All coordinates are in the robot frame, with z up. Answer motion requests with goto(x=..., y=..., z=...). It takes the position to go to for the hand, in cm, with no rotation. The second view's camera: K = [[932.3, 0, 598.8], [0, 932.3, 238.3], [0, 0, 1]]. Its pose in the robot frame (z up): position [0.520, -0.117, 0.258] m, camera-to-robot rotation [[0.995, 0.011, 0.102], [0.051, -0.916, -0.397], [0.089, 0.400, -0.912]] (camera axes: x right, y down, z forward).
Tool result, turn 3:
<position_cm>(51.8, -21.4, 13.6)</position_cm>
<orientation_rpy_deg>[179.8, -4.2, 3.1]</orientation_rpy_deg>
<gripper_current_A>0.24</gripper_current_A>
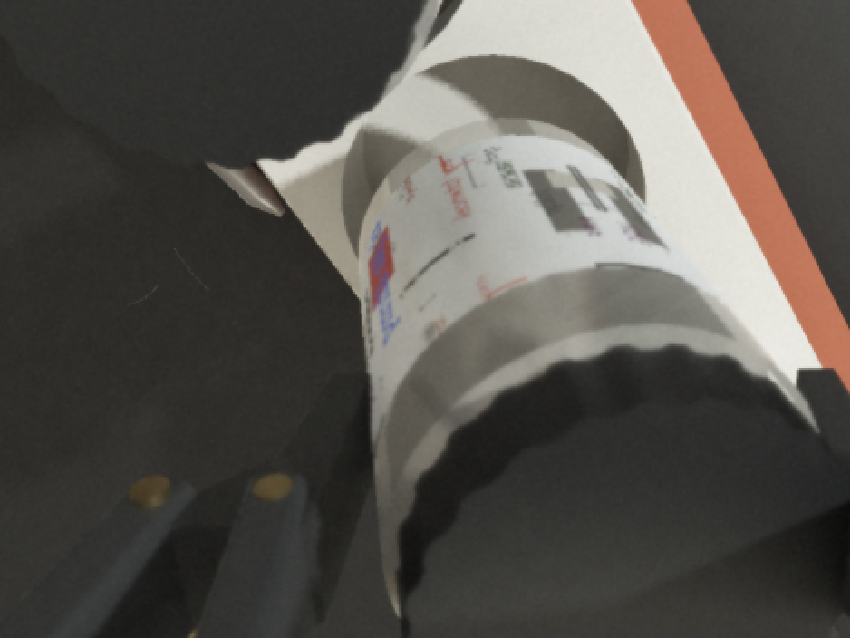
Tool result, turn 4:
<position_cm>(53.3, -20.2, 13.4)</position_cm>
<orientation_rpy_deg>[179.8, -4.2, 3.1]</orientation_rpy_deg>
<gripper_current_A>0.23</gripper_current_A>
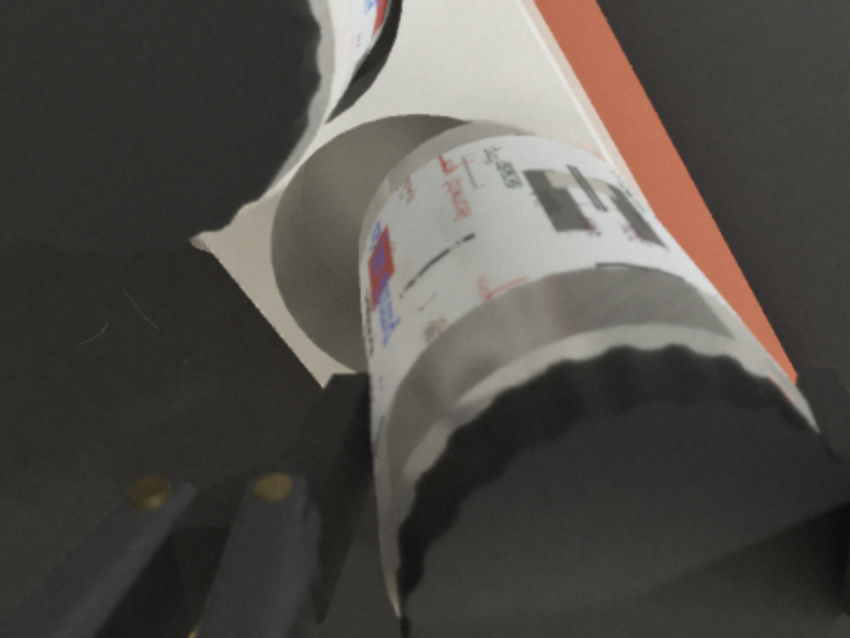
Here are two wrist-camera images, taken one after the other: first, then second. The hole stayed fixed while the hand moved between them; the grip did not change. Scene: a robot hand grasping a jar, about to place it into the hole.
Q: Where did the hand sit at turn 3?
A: (51.8, -21.4, 13.6)
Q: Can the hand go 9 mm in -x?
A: goto(x=52.4, y=-20.2, z=13.4)
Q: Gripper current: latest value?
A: 0.23 A
